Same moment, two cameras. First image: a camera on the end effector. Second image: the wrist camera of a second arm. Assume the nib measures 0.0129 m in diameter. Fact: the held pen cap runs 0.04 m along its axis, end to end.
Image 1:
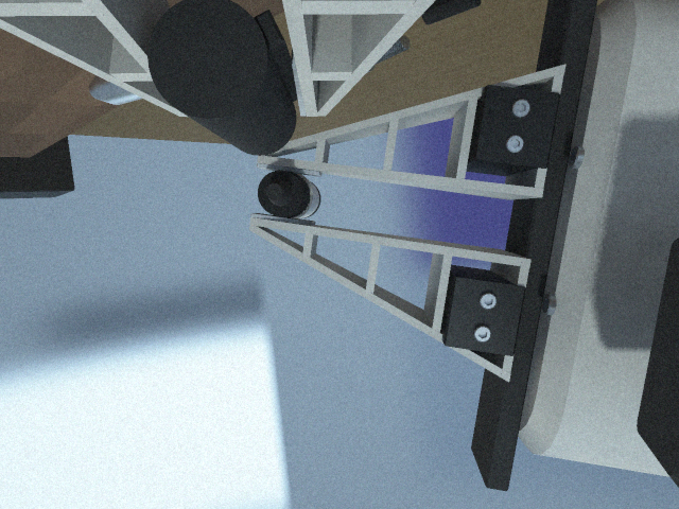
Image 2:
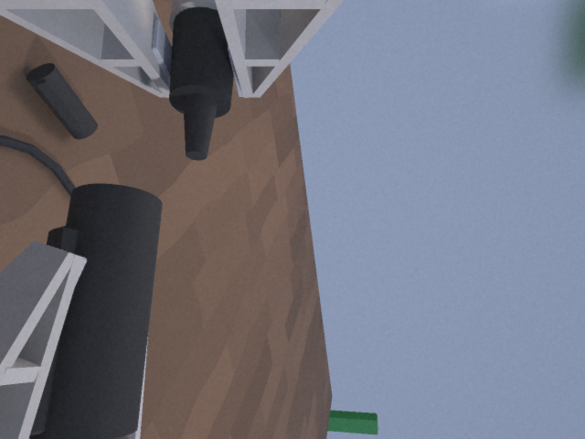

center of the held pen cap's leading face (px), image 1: x=259, y=118
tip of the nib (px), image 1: x=274, y=191
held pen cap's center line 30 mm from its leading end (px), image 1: x=225, y=78
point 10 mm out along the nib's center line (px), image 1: x=267, y=189
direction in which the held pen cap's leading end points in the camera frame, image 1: [0.01, -0.08, 1.00]
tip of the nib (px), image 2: x=196, y=155
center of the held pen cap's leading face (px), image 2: x=118, y=198
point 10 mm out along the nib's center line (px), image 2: x=192, y=207
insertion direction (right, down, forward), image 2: [0.00, -0.96, 0.29]
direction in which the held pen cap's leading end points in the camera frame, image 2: [0.02, -0.96, 0.29]
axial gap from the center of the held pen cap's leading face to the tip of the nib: 6.9 mm
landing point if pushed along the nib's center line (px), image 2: x=123, y=164
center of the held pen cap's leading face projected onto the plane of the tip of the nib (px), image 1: x=264, y=124
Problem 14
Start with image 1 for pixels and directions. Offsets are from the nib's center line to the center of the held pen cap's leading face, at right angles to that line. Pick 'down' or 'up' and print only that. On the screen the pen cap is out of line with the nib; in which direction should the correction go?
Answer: down
